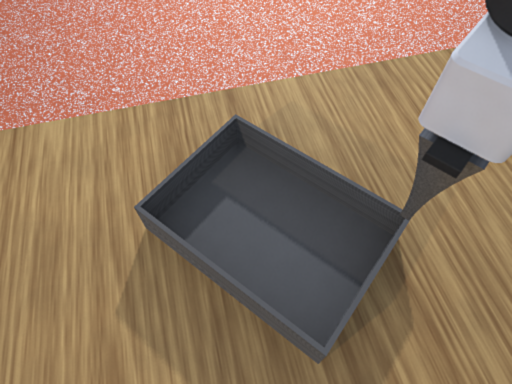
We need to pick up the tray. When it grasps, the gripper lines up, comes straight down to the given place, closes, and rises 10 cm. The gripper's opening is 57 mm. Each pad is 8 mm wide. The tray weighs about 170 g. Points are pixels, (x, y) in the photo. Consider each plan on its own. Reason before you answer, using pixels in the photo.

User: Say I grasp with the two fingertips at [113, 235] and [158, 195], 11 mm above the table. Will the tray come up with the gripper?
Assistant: Way in: clear.
Between the pads: nothing. They close 6 mm to the side of it.
Answer: No.

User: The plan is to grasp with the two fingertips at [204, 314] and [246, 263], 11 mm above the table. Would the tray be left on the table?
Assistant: Way in: clear.
The fingers overlap it by 30 mm from their tips.
Width at the pads: 3 mm
Once gripped, the pads press on it head-on.
Weight: about 170 g
Center of mass: [271, 226], 70 mm horizontally from the middle of where it's gripped
The pads can hold that.
Answer: No

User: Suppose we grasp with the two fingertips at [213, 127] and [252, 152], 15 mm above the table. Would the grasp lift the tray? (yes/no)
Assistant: Way in: clear.
The fingers overlap it by 26 mm from their tips.
Width at the pads: 3 mm
Once gripped, the pads press on it head-on.
Weight: about 170 g
Center of mass: [271, 226], 114 mm horizontally from the middle of where it's gripped
The pads can hold that.
Answer: yes

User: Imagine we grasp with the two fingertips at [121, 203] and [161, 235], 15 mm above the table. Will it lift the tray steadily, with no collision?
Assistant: Way in: a finger hits the tray at [158, 226].
Answer: No.

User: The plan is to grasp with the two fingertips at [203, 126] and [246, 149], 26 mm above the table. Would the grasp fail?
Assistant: Way in: clear.
The fingers overlap it by 15 mm from their tips.
Width at the pads: 3 mm
Once gripped, the pads press on it head-on.
Weight: about 170 g
Center of mass: [271, 226], 110 mm horizontally from the middle of where it's gripped
The pads can hold that.
Answer: No.

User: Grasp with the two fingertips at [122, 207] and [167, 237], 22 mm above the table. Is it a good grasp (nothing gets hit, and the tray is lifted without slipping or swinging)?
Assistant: Way in: a finger hits the tray at [166, 232].
Answer: No
